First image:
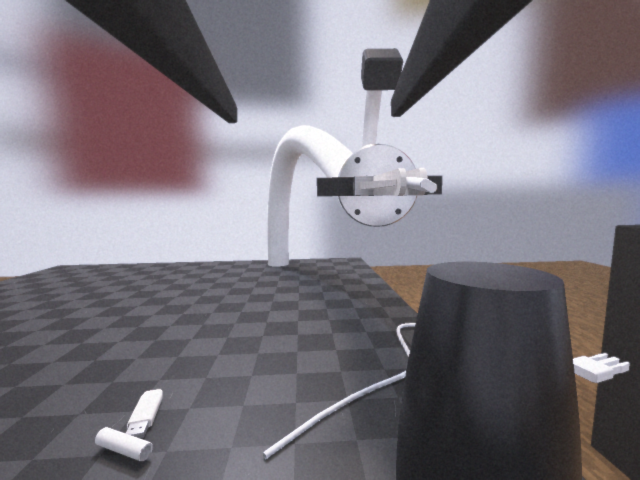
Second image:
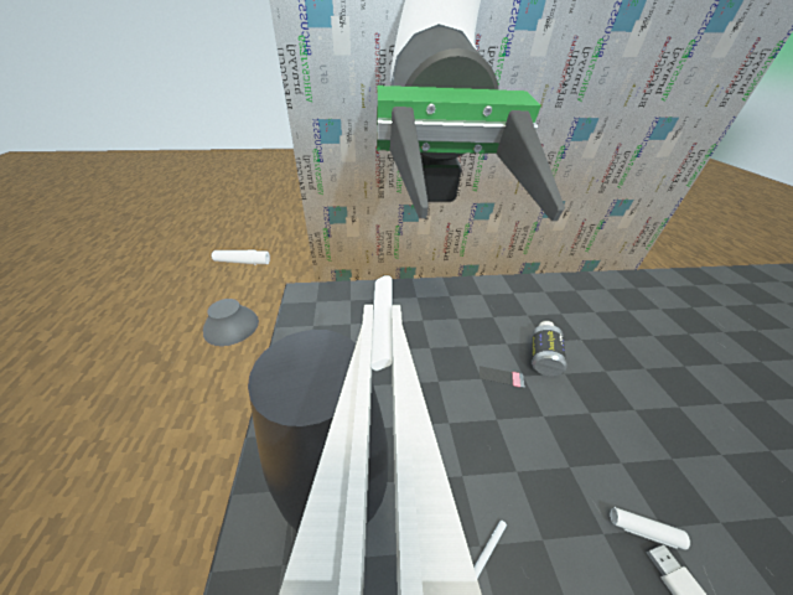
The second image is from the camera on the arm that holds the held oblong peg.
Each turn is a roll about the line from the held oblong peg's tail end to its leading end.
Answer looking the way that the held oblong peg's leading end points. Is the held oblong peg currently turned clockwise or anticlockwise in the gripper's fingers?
Anticlockwise
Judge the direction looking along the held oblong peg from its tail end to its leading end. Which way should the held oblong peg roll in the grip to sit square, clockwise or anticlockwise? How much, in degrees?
Clockwise, 31°
